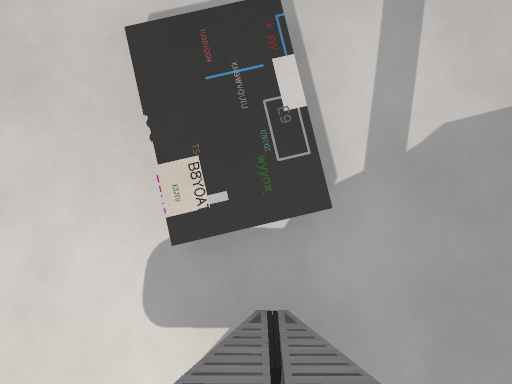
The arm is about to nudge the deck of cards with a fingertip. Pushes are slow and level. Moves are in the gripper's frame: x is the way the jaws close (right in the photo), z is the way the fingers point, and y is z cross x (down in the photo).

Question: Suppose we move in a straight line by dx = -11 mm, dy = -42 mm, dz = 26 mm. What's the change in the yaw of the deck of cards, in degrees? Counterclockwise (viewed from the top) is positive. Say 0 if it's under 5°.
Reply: 0
